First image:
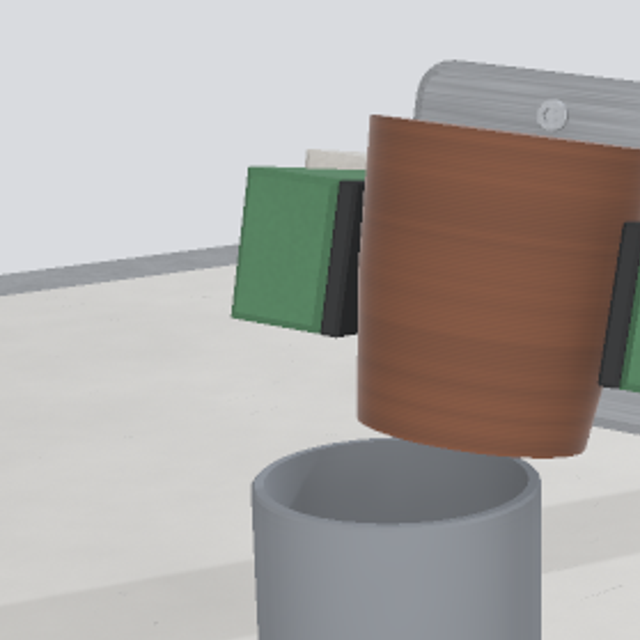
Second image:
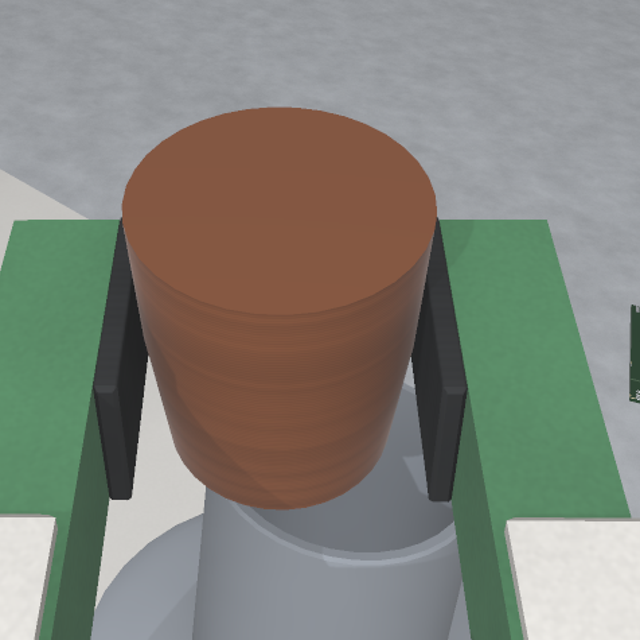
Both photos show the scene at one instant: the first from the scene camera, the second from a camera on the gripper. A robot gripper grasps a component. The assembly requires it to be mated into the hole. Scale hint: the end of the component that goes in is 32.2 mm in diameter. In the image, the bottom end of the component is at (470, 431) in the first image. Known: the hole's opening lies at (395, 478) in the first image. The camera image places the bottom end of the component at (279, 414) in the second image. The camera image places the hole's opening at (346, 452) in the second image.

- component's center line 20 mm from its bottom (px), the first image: (494, 268)
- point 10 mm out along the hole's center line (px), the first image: (393, 401)
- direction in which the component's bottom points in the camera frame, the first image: [-0.13, 0.97, 0.20]
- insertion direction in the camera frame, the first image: [0.03, 0.95, 0.31]
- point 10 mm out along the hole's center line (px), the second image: (356, 393)
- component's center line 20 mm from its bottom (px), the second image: (279, 303)
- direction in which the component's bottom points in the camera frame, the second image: [0.02, 0.80, 0.60]
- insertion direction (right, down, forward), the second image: [-0.08, 0.88, 0.46]
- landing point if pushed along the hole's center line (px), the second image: (274, 453)
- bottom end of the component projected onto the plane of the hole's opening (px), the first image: (471, 483)

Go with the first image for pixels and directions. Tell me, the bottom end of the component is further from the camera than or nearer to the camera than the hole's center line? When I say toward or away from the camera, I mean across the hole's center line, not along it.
nearer

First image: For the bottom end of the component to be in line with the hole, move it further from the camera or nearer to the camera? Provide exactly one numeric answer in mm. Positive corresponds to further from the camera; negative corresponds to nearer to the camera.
2

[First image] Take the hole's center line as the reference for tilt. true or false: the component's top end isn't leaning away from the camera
false

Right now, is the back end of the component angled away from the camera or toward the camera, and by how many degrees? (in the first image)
Away from the camera, 7 degrees

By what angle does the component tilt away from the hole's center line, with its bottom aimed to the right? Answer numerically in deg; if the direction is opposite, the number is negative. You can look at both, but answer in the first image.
-9

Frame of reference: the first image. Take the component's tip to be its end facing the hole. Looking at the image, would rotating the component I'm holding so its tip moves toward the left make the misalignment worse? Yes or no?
Yes
